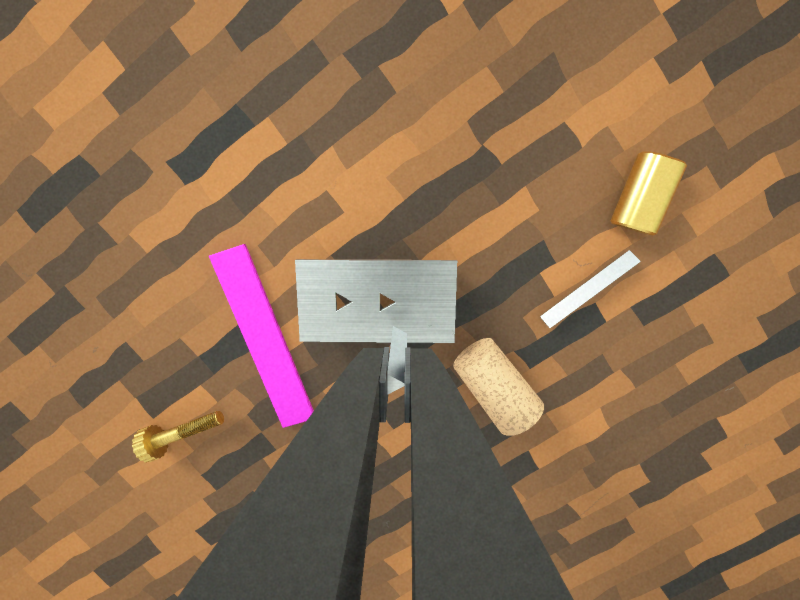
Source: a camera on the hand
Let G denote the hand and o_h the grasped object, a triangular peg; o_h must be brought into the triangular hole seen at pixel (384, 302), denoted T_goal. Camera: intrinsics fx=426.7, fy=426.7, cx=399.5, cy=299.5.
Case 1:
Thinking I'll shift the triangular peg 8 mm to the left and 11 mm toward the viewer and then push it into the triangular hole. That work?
Yes. It's already straight, so go ahead.
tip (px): x=397, y=333
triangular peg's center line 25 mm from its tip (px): x=396, y=353
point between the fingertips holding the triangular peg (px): x=397, y=364
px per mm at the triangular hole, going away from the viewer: 2.0
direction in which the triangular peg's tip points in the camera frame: [0.02, -0.24, 0.97]
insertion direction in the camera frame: [0.02, -0.24, 0.97]
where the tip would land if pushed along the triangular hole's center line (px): x=398, y=325
